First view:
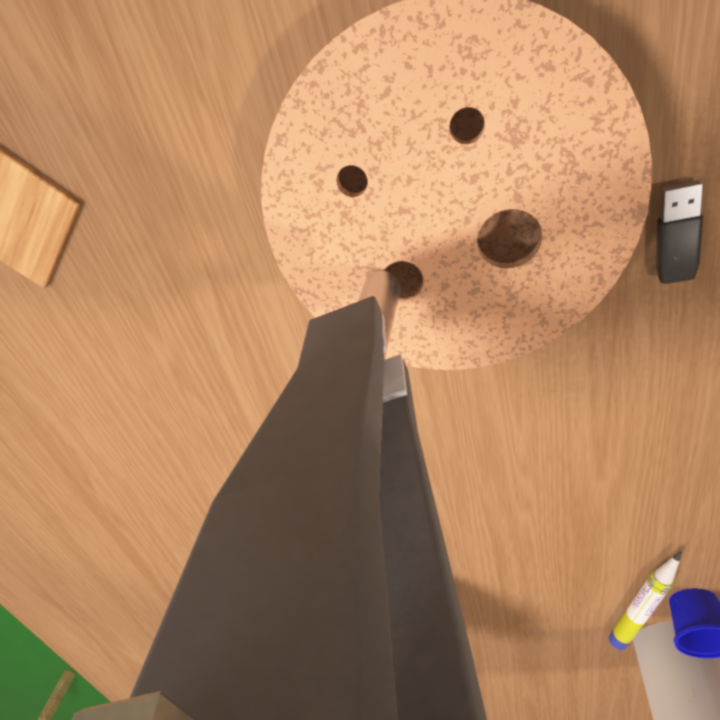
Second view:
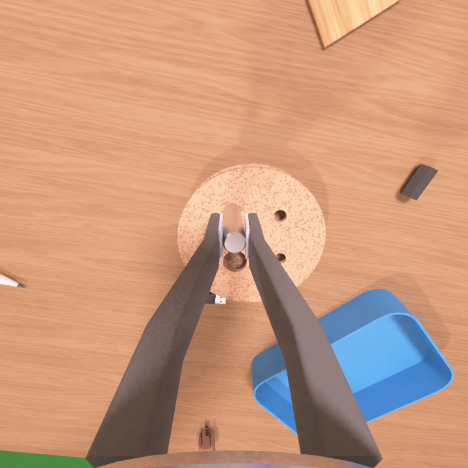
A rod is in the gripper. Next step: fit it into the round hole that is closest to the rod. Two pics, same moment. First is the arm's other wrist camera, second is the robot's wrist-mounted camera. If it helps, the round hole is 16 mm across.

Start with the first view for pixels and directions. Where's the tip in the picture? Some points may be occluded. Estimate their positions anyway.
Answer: (382, 286)
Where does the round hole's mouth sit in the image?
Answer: (402, 280)
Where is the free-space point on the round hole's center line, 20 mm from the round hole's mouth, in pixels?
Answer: (397, 307)
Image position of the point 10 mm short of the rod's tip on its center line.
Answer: (379, 298)
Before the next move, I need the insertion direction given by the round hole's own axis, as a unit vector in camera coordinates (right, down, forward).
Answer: [0.15, -0.59, 0.79]
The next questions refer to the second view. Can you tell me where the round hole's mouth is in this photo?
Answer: (231, 219)
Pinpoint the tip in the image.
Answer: (231, 210)
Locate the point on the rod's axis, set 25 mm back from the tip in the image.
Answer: (232, 221)
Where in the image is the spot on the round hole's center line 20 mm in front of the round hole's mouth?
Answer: (231, 228)
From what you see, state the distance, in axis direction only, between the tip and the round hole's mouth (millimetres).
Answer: 0.6
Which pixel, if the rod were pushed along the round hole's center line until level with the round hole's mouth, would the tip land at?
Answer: (231, 210)
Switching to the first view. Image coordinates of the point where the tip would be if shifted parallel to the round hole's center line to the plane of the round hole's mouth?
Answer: (382, 285)
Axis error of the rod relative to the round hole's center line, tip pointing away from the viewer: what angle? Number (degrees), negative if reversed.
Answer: 2
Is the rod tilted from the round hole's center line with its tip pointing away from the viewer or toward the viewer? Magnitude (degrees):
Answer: 2° away
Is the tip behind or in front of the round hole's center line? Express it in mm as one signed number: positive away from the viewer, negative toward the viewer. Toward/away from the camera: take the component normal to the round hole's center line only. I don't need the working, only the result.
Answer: 4.0
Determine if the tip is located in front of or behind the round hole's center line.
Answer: Behind
